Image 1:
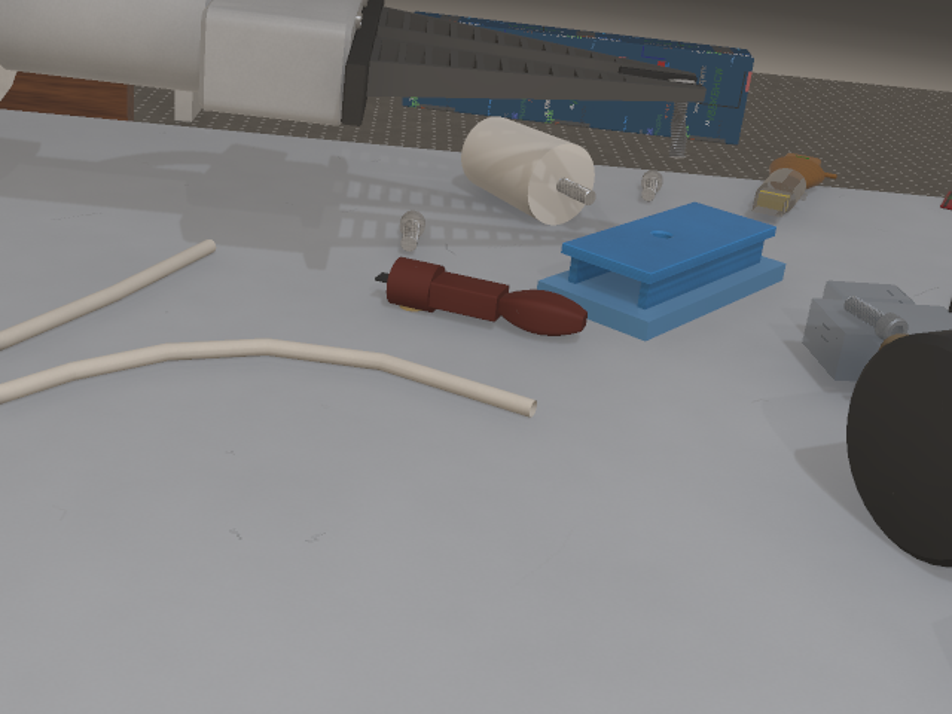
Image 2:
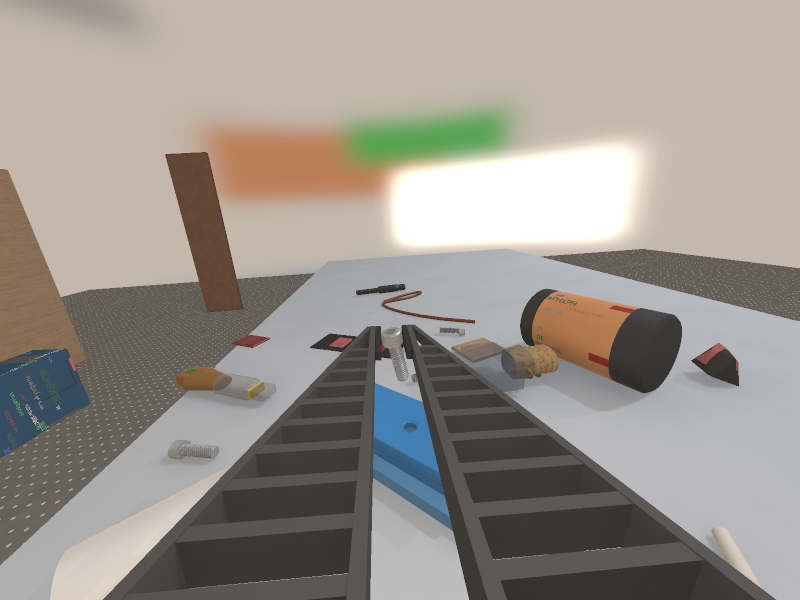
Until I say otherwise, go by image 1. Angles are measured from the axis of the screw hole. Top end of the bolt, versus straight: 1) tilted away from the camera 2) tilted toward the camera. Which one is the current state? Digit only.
1
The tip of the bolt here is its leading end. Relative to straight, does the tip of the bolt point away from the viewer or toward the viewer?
toward
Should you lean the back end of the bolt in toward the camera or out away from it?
toward
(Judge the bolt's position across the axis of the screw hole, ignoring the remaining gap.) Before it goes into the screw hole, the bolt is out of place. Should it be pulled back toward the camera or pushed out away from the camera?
Pulled back
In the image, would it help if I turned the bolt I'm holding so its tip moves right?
No
